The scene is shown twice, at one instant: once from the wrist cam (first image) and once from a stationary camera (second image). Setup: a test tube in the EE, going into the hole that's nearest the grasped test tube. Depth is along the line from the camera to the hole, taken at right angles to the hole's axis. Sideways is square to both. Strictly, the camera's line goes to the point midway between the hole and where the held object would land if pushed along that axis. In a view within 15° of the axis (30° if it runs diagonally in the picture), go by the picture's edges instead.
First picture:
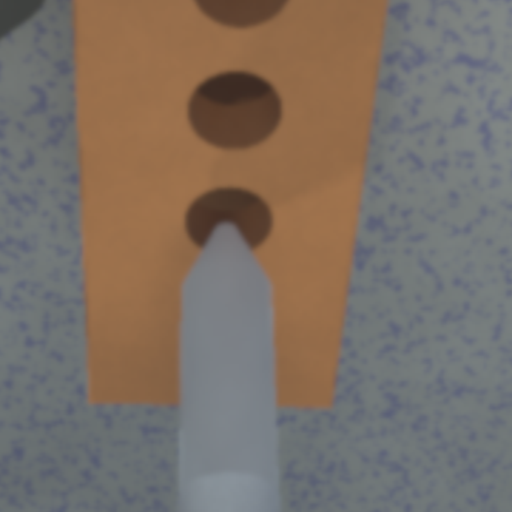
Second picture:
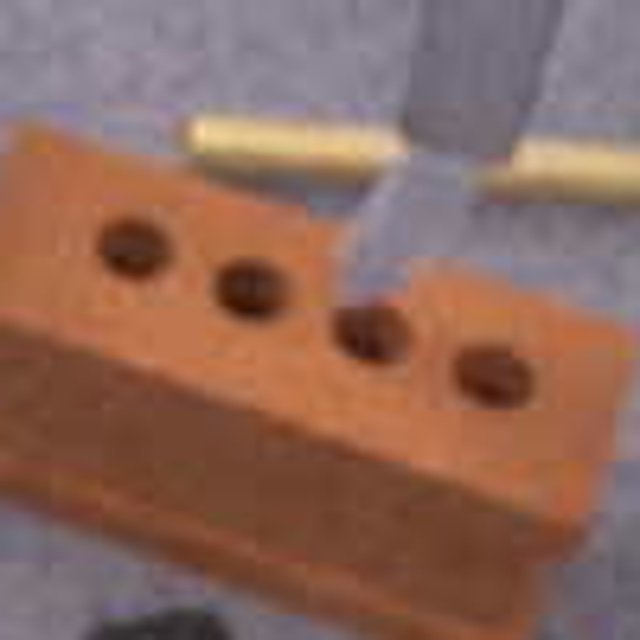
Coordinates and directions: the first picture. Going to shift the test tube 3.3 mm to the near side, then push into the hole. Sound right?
No. That move goes the wrong way. Tilt the test tube's rear end 8 degrees to the near side, pivoting on its leading end. Shift the test tube 3.3 mm to the far side. Then push it straight in.

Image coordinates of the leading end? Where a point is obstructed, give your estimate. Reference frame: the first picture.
(226, 230)

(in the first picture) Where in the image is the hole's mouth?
(228, 222)

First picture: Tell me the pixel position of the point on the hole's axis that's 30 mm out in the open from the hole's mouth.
(232, 430)

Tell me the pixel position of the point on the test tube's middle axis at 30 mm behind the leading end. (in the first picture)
(228, 477)

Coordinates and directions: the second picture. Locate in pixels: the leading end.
(353, 299)

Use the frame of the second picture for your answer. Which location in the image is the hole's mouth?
(371, 332)

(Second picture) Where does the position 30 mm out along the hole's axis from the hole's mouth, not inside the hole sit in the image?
(431, 176)

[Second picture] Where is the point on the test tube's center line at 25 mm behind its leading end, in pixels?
(431, 179)

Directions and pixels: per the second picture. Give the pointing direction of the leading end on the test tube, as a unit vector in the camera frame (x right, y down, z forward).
[-0.16, 0.59, 0.79]

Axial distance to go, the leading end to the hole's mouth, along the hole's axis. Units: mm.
5.3 mm

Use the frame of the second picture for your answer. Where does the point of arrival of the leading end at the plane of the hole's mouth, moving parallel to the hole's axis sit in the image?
(343, 326)

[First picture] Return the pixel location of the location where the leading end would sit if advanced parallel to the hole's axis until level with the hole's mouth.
(225, 198)

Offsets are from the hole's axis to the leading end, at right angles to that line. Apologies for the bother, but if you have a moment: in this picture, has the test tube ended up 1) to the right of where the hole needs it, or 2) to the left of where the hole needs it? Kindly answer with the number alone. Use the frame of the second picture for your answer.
2

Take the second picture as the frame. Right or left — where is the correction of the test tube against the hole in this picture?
Right
